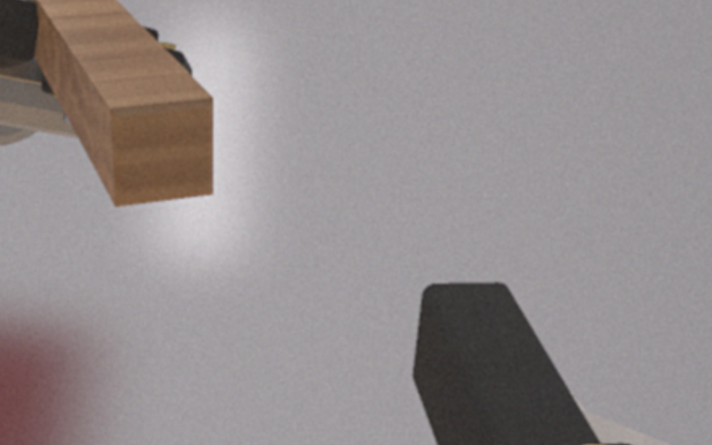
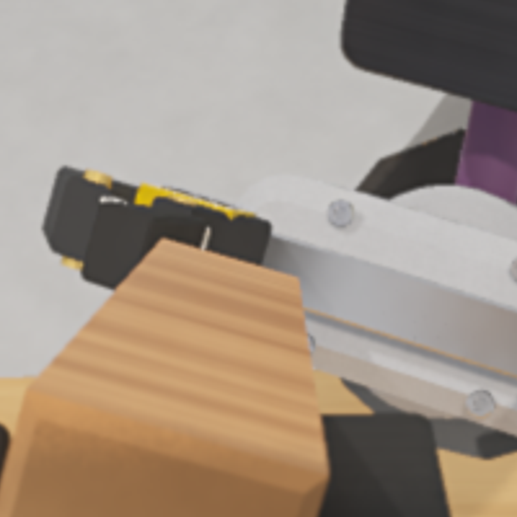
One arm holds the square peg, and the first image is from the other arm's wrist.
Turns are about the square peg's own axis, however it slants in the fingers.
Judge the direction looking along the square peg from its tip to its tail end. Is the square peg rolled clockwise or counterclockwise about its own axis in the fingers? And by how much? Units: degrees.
17.1 deg counterclockwise

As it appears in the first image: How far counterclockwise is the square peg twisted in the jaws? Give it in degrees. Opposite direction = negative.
17.1

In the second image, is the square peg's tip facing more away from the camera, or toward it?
Away

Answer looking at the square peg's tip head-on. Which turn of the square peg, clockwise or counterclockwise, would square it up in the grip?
Clockwise

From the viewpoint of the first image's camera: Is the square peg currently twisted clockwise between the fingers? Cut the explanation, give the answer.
No
